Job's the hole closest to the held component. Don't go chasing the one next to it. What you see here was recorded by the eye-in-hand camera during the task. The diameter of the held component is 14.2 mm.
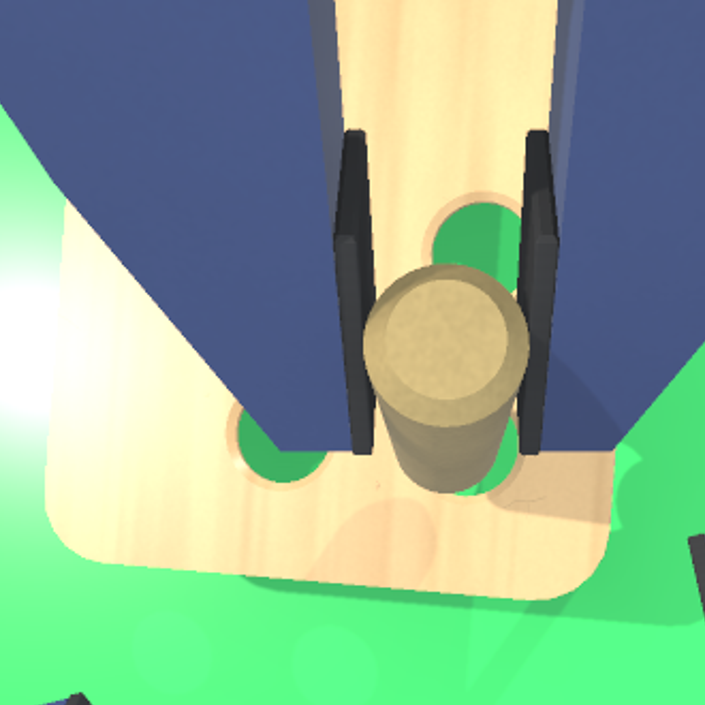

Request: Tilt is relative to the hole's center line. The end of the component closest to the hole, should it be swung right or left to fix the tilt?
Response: It should be swung right.

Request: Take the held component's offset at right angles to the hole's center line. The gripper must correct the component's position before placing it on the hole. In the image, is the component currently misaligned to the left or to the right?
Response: To the left

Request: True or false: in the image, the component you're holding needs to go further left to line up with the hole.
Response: False

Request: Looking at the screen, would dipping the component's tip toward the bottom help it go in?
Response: No
